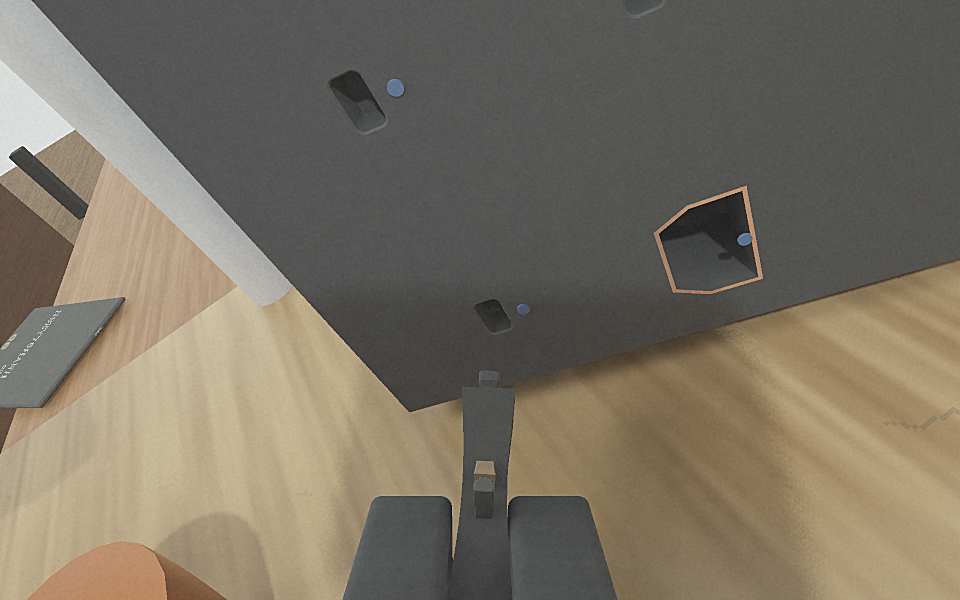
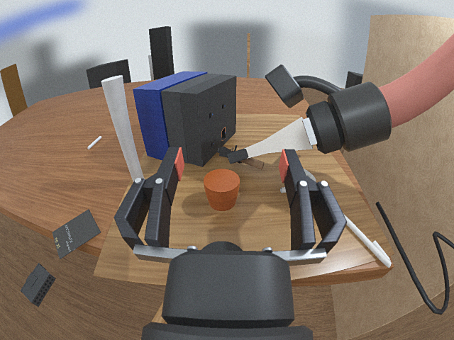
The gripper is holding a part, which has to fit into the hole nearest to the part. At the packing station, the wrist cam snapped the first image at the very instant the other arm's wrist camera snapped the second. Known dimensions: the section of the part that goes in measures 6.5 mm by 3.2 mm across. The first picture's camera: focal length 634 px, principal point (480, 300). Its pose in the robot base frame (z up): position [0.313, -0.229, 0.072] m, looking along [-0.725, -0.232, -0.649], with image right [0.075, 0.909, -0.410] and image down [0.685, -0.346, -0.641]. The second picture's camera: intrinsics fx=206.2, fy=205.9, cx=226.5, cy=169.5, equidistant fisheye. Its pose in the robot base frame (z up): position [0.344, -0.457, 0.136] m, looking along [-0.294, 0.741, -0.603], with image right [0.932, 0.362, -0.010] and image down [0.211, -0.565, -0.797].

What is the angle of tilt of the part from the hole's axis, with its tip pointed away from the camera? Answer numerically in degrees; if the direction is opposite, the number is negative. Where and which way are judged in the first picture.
-5
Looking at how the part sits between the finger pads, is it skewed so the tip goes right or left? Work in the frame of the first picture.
Right
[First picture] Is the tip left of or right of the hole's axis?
Left
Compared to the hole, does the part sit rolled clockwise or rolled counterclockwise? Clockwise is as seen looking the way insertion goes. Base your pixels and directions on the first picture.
Clockwise
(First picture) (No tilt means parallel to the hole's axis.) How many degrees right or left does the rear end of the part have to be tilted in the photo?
3° right.
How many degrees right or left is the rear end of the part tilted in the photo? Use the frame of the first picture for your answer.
3° left.
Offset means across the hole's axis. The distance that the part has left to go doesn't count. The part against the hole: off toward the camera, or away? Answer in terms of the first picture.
away
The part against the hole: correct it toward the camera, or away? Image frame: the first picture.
toward the camera
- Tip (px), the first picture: (489, 382)
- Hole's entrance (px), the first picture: (493, 317)
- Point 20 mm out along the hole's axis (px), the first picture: (497, 422)
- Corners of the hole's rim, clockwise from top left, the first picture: (472, 306), (496, 298), (514, 328), (491, 335)
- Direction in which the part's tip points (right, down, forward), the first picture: [0.05, -0.76, 0.65]
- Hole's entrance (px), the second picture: (211, 145)
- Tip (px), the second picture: (218, 149)
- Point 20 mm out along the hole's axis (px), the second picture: (225, 148)
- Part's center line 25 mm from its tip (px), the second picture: (235, 156)
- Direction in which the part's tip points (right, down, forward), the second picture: [-0.86, -0.34, 0.37]
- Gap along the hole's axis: 10 mm
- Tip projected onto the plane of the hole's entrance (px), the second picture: (211, 148)
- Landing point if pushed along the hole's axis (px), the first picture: (488, 332)
